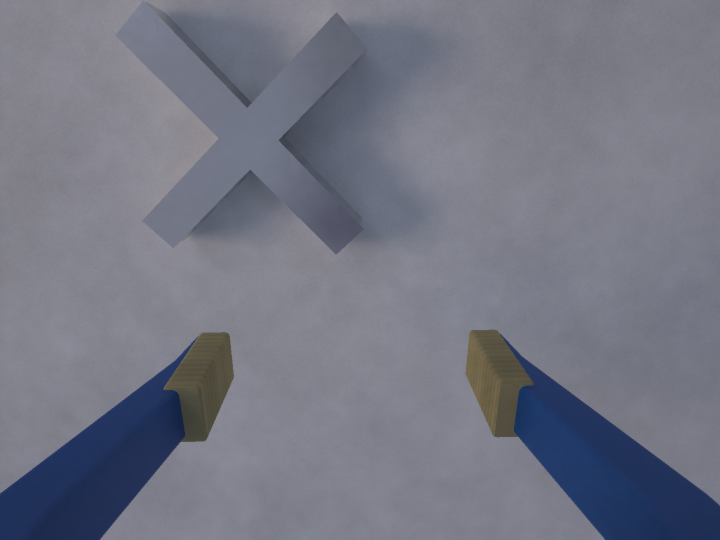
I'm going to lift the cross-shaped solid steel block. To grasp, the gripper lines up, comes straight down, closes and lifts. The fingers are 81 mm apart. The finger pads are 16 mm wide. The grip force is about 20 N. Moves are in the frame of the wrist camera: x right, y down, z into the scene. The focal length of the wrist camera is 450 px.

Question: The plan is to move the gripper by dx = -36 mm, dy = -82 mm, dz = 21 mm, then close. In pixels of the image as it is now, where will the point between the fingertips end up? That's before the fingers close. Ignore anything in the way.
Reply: (259, 135)

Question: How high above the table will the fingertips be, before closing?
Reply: 3 mm

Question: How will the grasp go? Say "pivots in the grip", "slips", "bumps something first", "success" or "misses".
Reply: success
